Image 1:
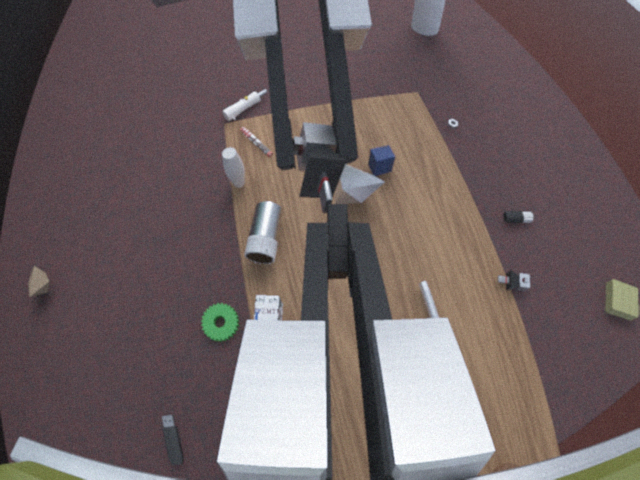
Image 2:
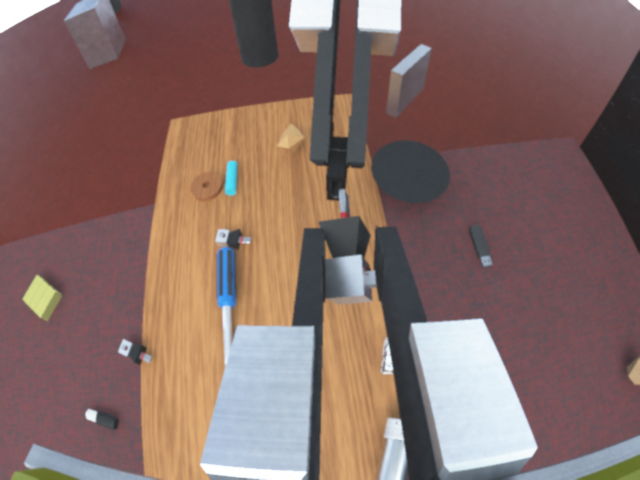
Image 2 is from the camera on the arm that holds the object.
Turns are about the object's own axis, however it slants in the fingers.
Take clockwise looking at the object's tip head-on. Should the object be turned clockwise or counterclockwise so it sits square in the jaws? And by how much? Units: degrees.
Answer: counterclockwise, 16 degrees
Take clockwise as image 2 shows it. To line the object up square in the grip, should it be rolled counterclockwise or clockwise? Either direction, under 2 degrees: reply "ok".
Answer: clockwise
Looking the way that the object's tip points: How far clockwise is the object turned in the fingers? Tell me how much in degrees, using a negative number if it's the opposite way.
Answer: -16
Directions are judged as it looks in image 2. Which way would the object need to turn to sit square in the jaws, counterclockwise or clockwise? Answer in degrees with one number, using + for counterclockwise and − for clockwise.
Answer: -16
